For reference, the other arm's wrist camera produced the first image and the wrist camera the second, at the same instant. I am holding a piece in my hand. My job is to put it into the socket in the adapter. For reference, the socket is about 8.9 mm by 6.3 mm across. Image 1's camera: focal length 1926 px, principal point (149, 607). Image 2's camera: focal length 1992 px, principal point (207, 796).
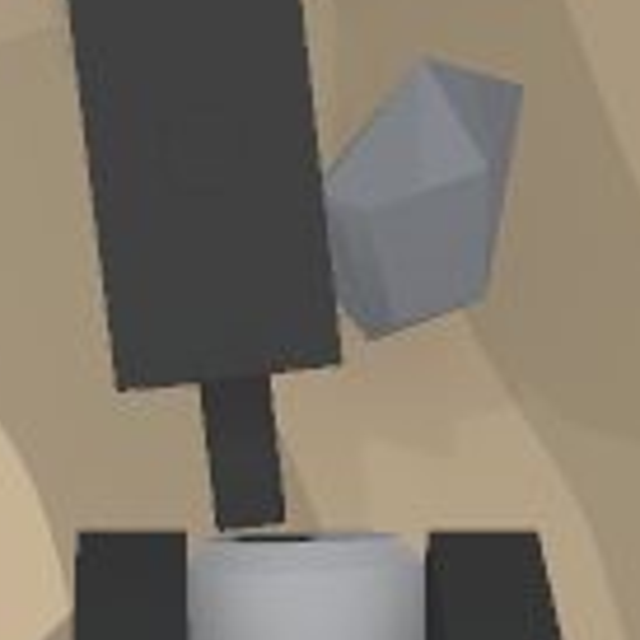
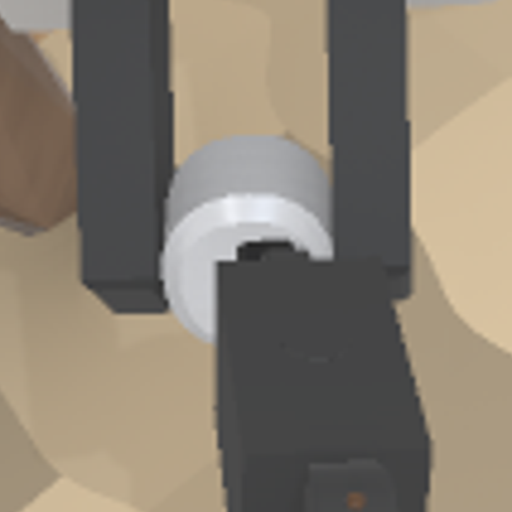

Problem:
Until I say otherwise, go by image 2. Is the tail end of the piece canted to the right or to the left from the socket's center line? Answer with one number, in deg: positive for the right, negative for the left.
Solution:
5
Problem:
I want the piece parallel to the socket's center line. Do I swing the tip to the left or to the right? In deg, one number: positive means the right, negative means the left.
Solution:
5
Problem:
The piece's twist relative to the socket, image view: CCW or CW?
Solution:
CW
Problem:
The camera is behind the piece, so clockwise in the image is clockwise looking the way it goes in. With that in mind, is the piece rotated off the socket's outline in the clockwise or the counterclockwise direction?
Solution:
It's rotated off in the clockwise direction.
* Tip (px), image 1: (252, 524)
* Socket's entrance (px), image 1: (275, 538)
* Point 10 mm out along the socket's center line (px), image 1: (272, 407)
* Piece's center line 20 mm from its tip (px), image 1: (221, 263)
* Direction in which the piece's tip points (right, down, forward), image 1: [0.12, 0.99, 0.10]
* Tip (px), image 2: (284, 281)
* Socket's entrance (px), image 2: (268, 277)
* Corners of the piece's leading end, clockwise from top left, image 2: (261, 248), (310, 246), (307, 313), (259, 314)
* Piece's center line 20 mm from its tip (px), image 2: (304, 380)
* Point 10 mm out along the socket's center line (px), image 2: (267, 326)
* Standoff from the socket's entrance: 1 mm
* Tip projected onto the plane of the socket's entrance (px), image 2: (284, 276)
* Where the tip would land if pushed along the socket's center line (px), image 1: (252, 538)
